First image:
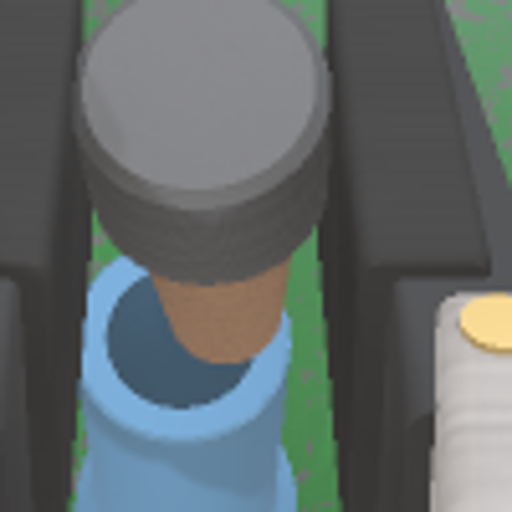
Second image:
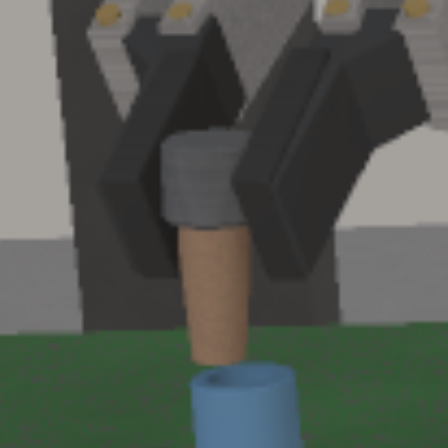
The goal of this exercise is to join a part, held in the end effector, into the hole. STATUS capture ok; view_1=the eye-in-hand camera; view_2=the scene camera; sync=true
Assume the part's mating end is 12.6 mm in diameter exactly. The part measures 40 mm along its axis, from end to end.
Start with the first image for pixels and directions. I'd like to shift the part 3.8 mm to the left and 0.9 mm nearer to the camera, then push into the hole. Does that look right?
Not yet. Swing the part's top 3° to the right, pivoting on its leading end. Then make that move, and slide it straight in.
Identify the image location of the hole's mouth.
x=181, y=336
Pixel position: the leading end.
x=225, y=311
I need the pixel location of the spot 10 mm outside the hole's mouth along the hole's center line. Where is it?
x=180, y=290
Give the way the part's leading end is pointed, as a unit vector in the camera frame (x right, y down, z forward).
[0.05, 0.50, 0.87]
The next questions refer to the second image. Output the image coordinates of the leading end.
x=219, y=358
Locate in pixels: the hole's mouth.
x=242, y=376
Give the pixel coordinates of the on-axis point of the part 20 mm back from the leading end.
x=215, y=248
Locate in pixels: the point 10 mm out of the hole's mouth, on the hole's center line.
x=237, y=321
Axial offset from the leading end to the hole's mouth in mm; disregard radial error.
3.5 mm
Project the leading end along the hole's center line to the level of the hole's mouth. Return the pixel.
x=221, y=377
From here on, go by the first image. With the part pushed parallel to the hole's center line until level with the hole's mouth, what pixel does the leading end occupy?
x=225, y=326
